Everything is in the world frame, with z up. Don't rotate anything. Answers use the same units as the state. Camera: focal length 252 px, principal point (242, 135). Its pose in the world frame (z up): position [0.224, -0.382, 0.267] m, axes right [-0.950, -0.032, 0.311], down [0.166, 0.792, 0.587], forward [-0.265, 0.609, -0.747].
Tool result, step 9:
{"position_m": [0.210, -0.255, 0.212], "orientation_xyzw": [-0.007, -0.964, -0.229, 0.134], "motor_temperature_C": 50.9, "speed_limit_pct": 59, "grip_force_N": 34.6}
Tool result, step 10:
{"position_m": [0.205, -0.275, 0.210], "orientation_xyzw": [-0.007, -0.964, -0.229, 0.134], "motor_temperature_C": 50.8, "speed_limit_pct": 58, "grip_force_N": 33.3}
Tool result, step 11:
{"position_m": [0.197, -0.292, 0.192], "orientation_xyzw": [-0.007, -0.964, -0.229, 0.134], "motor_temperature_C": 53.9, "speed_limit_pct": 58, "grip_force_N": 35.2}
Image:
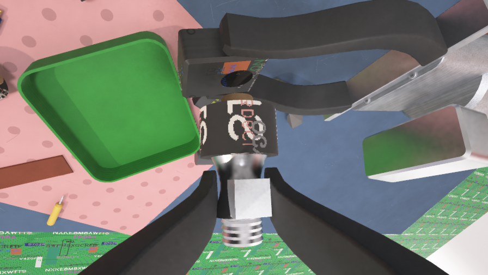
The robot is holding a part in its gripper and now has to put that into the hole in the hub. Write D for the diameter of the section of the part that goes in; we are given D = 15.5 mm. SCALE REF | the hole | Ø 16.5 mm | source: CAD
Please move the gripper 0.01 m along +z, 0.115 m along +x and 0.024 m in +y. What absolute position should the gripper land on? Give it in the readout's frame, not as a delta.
[0.312, -0.268, 0.202]
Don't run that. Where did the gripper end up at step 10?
[0.205, -0.275, 0.210]
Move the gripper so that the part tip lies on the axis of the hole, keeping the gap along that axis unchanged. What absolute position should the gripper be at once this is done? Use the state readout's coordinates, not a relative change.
[0.194, -0.291, 0.192]
